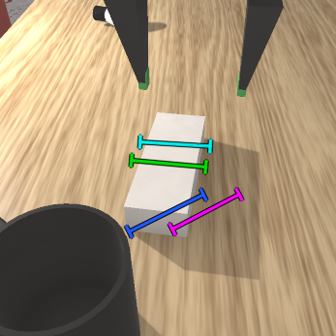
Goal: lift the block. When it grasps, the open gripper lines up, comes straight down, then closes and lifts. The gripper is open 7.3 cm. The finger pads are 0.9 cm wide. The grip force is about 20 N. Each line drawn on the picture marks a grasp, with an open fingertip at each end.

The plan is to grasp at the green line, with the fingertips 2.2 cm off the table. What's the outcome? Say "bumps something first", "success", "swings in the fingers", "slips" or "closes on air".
success
